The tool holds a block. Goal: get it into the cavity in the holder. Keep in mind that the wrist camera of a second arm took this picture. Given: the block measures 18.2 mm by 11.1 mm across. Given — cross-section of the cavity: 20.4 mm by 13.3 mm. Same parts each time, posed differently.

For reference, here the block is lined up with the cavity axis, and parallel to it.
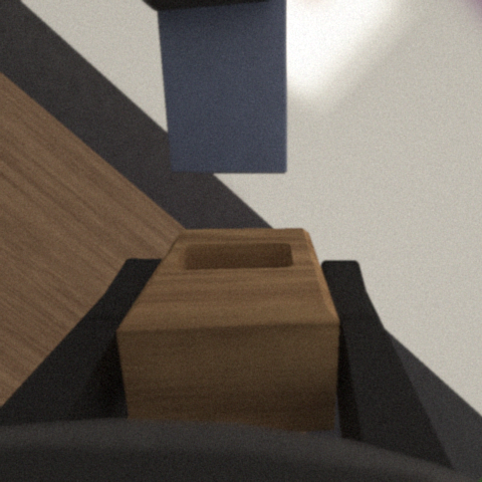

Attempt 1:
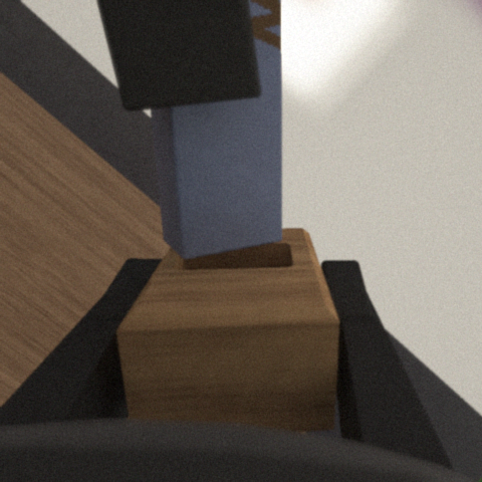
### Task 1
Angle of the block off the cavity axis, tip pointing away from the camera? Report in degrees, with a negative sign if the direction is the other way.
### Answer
1
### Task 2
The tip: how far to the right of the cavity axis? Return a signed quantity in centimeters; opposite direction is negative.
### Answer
-0.2
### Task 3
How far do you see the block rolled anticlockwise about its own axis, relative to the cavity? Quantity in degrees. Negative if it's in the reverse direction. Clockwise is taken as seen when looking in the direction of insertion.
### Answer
28

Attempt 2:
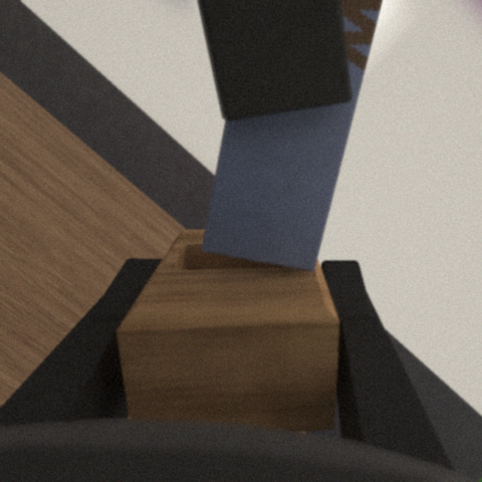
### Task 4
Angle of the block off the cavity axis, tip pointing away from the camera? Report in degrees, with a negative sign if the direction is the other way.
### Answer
-3
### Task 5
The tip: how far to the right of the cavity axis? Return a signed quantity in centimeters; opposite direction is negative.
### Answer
0.4
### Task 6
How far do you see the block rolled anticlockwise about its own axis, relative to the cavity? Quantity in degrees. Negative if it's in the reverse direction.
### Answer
2

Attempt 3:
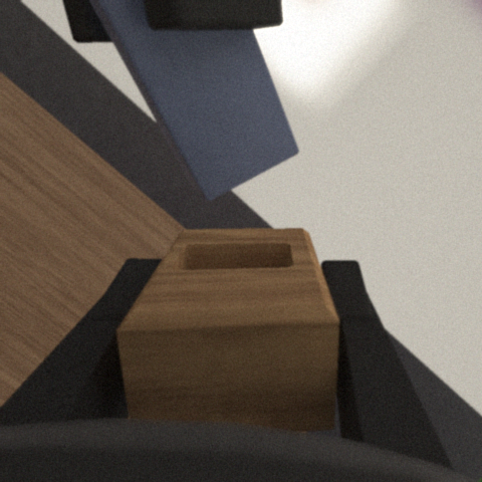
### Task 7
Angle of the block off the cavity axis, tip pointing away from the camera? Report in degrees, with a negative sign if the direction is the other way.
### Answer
10
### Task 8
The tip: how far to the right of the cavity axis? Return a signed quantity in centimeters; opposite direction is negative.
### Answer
0.2
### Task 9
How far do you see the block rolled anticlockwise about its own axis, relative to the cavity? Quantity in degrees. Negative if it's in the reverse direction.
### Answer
21
